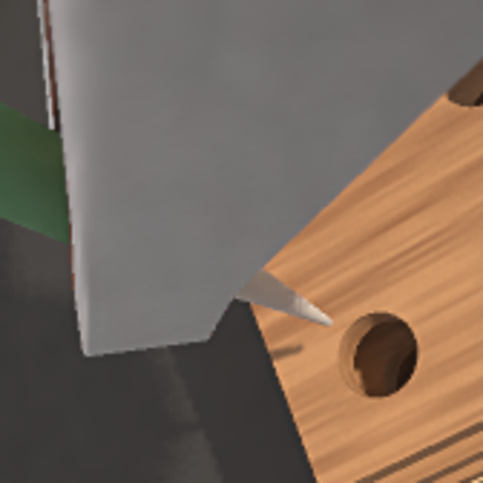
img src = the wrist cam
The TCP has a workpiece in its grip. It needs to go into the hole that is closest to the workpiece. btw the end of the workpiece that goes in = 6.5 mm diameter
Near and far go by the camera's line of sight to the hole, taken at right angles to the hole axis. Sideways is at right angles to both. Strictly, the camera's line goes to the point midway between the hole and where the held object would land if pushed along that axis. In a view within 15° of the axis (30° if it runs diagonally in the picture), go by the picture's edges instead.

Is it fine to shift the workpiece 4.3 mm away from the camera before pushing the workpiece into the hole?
No. That move goes the wrong way. Tilt the workpiece's back end 3° away from the camera, pivoting on its leading end. Move the workpiece 4.3 mm toward the camera. Then slide it straight in.
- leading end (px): [328, 322]
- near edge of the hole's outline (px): [413, 372]
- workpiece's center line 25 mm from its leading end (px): [259, 286]
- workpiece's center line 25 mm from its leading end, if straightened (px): [251, 285]
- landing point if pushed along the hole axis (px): [358, 337]
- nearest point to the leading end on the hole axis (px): [348, 341]
